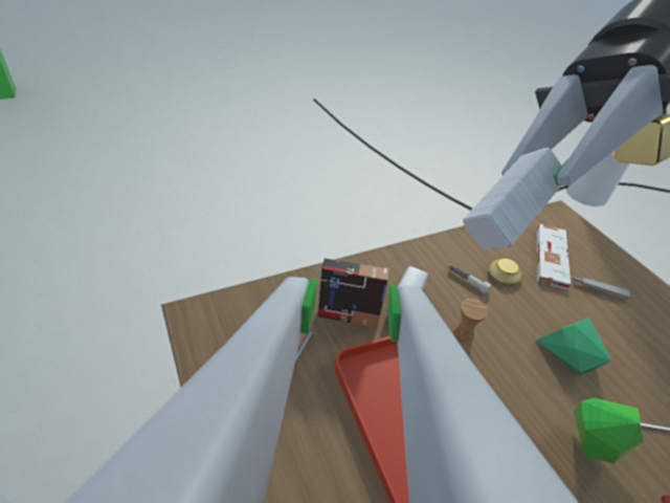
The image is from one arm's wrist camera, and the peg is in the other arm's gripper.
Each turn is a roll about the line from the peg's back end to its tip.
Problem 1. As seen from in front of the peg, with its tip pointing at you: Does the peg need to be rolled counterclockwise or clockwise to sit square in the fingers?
clockwise
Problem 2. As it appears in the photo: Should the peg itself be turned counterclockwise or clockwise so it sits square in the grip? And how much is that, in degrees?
19° clockwise
